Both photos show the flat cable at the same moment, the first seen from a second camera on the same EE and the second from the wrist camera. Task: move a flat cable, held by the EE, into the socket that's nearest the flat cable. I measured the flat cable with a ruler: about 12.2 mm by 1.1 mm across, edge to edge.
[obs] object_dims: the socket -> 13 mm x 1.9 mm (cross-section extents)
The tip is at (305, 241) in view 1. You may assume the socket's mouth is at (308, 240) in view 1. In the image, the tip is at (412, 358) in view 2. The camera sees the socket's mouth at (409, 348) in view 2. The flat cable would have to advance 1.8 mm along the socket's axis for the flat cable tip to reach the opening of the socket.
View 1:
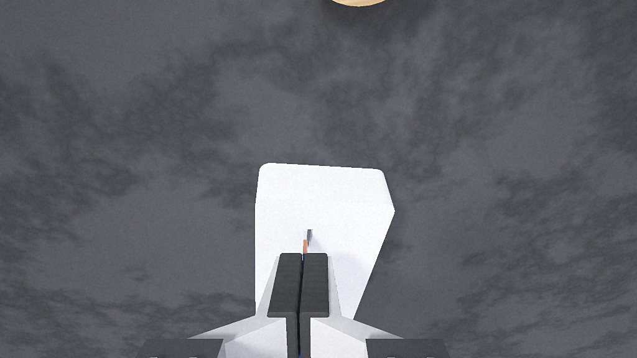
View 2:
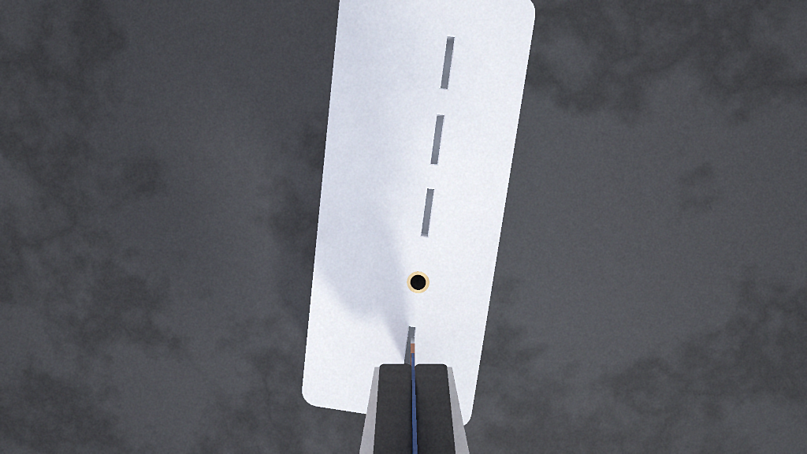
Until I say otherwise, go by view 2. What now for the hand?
Swing the flat cable's back end 4° to the left, pivoting on its tip. Turn it 7° clockwise, as seen from its back end. Shift the flat cable 1 mm to the left and 2 mm nearer to the camera. Then slide it straight in.
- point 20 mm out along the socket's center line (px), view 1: (310, 287)
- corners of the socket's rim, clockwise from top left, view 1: (307, 229), (312, 229), (309, 250), (304, 250)
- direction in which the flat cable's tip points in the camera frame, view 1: [0.00, -0.66, 0.75]
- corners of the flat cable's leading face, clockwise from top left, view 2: (410, 337), (414, 337), (414, 378), (410, 378)
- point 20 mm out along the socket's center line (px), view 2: (404, 384)
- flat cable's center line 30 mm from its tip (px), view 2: (413, 421)
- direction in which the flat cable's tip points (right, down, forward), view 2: [0.00, -0.14, 0.99]
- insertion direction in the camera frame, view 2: [0.06, -0.14, 0.99]
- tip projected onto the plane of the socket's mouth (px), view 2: (412, 355)
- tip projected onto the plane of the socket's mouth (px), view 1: (305, 237)
